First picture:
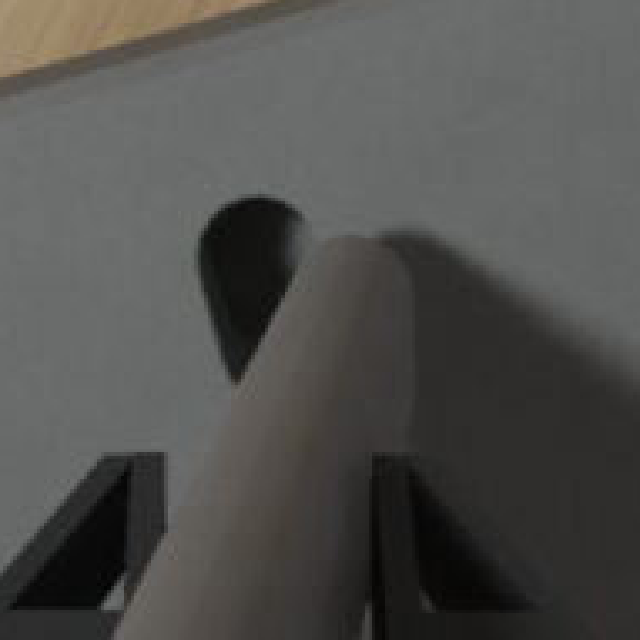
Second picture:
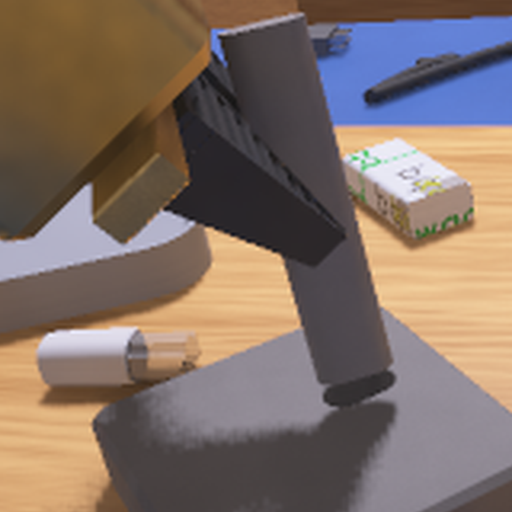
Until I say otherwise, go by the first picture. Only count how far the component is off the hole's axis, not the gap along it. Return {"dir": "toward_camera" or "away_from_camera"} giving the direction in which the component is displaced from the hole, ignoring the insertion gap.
{"dir": "away_from_camera"}
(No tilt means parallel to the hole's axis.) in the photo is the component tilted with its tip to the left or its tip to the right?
right
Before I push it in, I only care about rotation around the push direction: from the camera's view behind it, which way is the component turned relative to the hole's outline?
Clockwise
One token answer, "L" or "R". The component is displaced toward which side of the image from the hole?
R
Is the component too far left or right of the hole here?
right
